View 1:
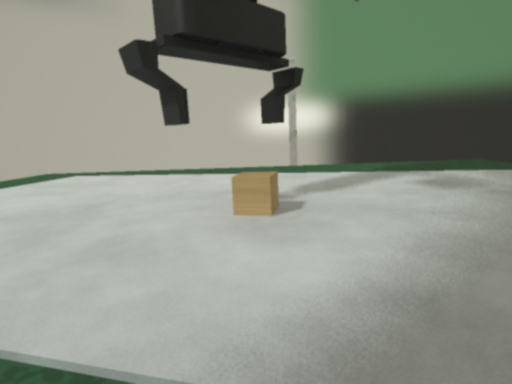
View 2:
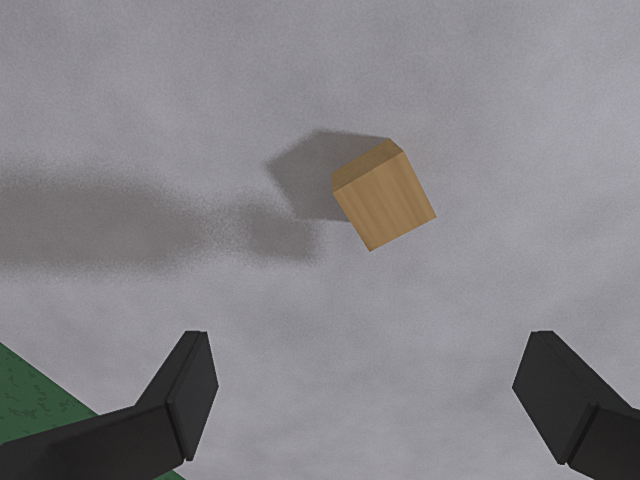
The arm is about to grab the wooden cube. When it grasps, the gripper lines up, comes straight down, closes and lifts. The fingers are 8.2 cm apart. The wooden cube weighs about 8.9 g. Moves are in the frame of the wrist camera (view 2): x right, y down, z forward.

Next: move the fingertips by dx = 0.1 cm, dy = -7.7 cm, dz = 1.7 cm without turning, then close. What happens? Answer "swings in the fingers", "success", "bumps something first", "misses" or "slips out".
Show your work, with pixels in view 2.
Open fingertips: (234, 101) and (491, 97)
Their height above the table: 1.0 cm
Way in: clear.
Between the pads: nothing. They close 0.3 cm to the side of it.
Answer: misses
